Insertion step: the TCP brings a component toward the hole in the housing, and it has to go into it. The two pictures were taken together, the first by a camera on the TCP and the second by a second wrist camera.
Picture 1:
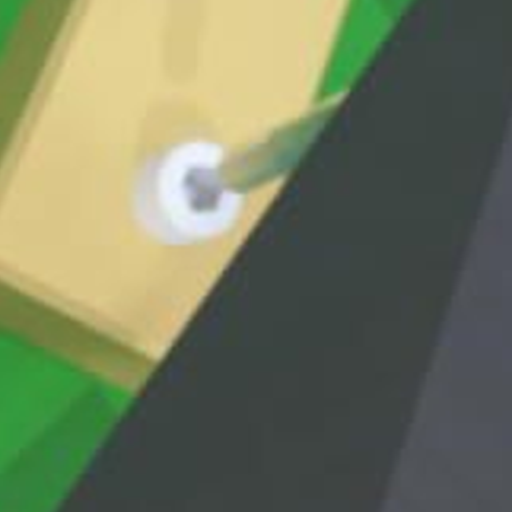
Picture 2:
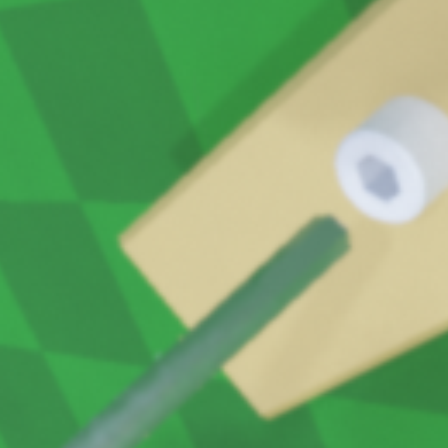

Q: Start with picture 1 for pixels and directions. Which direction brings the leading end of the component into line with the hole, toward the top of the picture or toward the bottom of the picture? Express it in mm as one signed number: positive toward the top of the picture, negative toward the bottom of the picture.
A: -0.5

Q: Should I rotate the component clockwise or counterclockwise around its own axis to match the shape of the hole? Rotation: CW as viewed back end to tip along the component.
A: Counterclockwise

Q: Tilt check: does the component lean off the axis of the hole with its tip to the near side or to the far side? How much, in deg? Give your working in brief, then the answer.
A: Tip at x=232, y=173
10 mm back along its center line: x=289, y=146
If it were straight, that would be at x=288, y=156
The difference has a component of 3.6 px to the far side
At about 8.06 px/mm, that's 3.6 / 8.06 = 0.4 mm
Its back end leans asin(0.4 / 10) = 2° that way, so its tip points to the near side
Final answer: Near side, 2°

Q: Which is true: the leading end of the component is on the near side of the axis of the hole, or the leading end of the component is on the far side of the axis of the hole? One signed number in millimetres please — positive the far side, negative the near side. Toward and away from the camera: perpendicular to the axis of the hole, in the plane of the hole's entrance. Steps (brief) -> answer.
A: Picture 1: tip at x=232, y=173, hole at x=203, y=187
Picture 2: tip at x=334, y=230, hole at x=376, y=179
Let g be the gap along the axis, d the offset away from picture 1's camera, and s the offset downward in picture 1
s ≈ -0.5 mm
In picture 1 it looks 3.2 mm out along the axis: 0.56 g + 0.83 d = 3.2
In picture 2 it looks 5.6 mm out along the axis: 0.8 g + 0.37 d - 0.47 s = 5.6
Solving: g = 7.2 mm, d = -1.0 mm
Final answer: -1.0

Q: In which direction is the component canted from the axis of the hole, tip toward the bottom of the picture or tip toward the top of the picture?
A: Down

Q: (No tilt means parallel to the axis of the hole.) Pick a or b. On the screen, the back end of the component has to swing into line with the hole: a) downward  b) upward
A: a
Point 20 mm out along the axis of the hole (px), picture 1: x=314, y=153
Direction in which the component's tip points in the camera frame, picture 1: [-0.69, 0.36, 0.62]
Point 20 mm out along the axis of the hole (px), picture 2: x=234, y=303
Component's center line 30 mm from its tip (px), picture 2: x=113, y=434
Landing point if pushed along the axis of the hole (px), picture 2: x=384, y=186
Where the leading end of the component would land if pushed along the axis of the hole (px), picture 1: x=194, y=185

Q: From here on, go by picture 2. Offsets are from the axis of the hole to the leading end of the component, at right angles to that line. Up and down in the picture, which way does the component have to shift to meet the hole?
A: Up
